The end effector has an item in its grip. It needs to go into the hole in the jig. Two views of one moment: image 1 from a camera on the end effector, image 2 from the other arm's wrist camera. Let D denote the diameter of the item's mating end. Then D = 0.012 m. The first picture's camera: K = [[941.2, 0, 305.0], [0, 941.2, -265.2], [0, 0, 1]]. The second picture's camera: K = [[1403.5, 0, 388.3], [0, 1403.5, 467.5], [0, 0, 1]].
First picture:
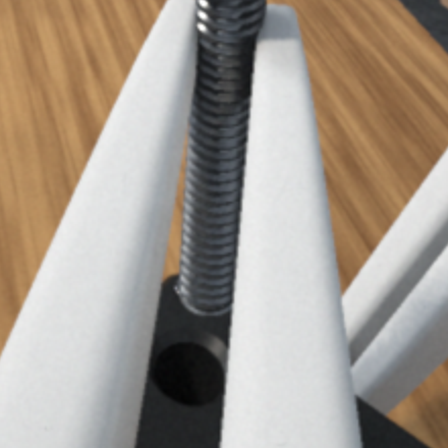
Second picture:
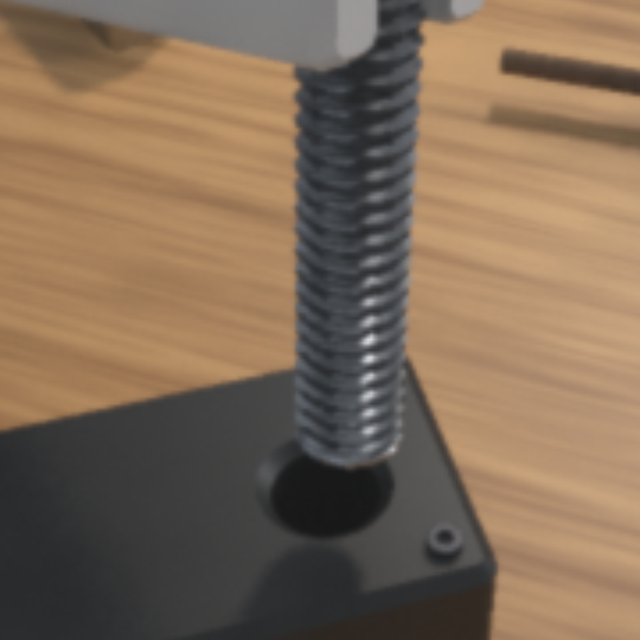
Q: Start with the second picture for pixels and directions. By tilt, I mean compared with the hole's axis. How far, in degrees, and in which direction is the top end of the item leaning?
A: 3.0° to the right

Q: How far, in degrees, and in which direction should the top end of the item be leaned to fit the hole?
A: 3.0° to the left

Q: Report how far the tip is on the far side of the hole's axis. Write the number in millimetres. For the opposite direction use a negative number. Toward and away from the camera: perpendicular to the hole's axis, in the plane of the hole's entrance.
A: -3.3

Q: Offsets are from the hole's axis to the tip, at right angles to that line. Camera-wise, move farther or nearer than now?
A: Farther

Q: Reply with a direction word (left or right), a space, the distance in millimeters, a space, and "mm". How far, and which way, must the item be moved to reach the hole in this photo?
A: left 2.9 mm

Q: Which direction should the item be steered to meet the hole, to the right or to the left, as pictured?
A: It should be steered to the left.

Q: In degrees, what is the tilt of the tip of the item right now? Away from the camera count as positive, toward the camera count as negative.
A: -11.6°

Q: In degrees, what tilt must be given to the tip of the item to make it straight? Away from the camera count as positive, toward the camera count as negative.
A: +11.6°
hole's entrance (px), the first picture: (191, 365)
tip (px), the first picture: (210, 291)
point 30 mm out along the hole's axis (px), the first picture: (232, 224)
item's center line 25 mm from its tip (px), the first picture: (218, 181)
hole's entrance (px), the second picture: (324, 484)
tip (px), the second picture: (348, 437)
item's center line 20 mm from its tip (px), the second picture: (352, 279)
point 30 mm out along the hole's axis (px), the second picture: (314, 298)
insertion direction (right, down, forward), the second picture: [0.00, 0.64, 0.77]
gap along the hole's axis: 12.1 mm
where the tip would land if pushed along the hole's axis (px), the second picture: (350, 505)
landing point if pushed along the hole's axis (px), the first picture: (194, 345)
